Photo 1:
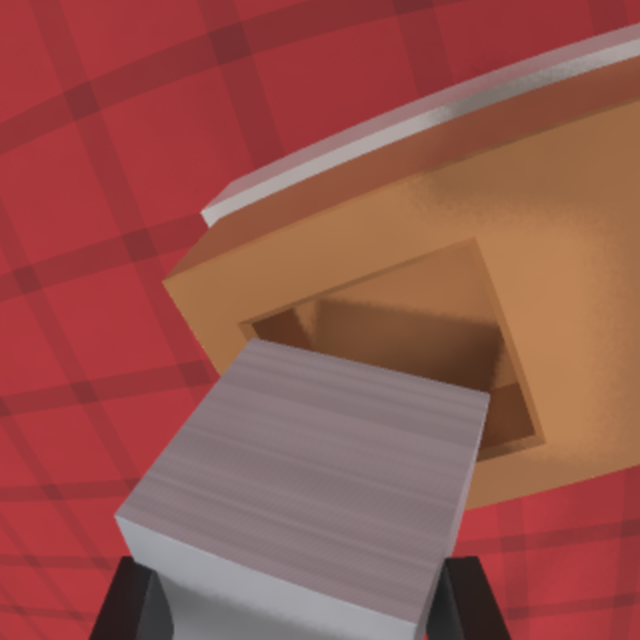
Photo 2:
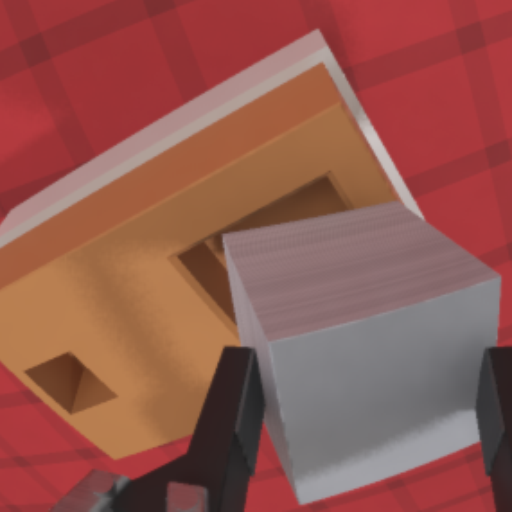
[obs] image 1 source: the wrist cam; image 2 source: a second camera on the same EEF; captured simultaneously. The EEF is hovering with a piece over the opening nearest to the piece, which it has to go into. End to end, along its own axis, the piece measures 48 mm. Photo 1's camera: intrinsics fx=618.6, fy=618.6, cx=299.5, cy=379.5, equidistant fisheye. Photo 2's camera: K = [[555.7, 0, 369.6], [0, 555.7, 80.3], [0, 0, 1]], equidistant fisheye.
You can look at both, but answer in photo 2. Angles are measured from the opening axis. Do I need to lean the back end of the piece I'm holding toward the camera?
No.

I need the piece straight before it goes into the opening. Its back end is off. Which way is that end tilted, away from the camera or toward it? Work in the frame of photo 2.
Toward the camera.

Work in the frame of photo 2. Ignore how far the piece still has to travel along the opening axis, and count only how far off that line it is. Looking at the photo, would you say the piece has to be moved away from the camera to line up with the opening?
Yes

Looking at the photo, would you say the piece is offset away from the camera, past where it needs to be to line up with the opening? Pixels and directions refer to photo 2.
No

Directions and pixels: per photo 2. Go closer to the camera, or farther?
Farther.

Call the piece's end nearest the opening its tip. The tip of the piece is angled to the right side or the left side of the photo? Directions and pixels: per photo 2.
It is angled to the left side.

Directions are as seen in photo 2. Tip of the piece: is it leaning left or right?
Left.

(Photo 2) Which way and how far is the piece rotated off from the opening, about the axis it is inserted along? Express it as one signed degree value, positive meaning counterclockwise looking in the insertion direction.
-27°

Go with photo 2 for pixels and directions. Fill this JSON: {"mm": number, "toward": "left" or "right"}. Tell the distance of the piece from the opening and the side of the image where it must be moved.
{"mm": 7, "toward": "left"}
